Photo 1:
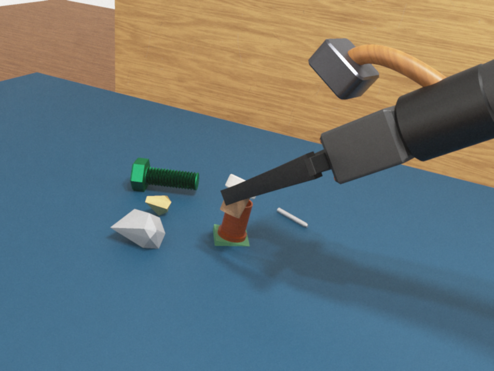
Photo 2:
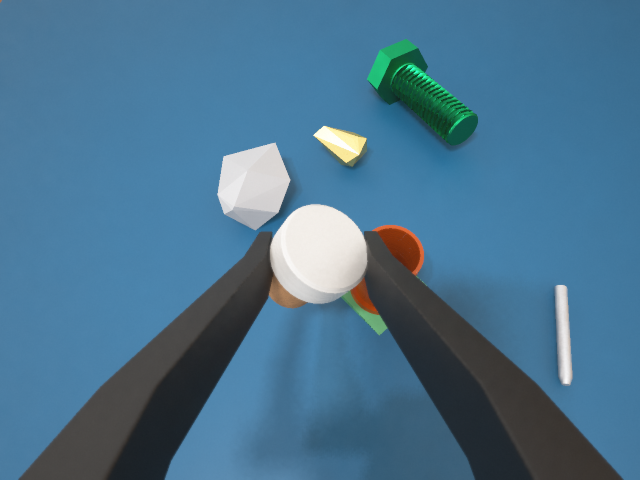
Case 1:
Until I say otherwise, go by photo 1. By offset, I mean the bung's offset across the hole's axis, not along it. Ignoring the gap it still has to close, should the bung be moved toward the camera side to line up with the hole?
No

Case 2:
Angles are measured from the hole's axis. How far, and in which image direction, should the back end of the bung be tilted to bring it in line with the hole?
10° to the left

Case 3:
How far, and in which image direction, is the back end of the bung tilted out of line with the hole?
10° to the right

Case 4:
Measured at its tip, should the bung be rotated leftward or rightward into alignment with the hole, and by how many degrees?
Rightward, 10°

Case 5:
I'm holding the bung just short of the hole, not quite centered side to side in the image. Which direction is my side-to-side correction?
Rightward.

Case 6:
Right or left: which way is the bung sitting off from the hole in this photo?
left

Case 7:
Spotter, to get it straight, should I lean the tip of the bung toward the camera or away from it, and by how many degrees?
Away from the camera, 22°
